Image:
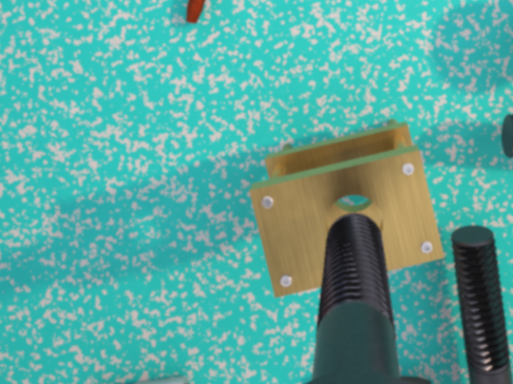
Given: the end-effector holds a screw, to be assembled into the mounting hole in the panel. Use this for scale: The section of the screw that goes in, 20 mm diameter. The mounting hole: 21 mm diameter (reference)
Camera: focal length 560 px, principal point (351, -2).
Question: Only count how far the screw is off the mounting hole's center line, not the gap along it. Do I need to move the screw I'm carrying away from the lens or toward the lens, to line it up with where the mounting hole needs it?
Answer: I need to move it toward the lens.
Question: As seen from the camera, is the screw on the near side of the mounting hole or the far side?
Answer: far
